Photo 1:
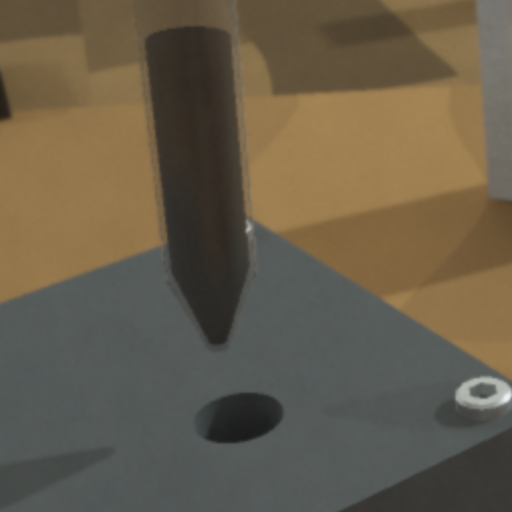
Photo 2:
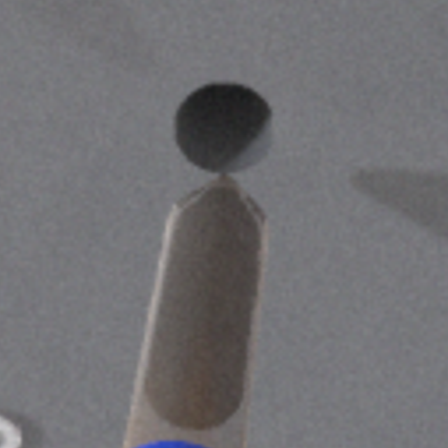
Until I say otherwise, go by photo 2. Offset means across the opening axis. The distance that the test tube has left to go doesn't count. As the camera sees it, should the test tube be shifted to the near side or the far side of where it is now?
the near side
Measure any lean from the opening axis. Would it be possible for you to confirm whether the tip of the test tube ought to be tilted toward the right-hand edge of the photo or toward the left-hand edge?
It ought to be tilted toward the left-hand edge.
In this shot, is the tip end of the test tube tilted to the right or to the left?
It's tilted to the right.
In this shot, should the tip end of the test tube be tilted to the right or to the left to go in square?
It should be tilted to the left.
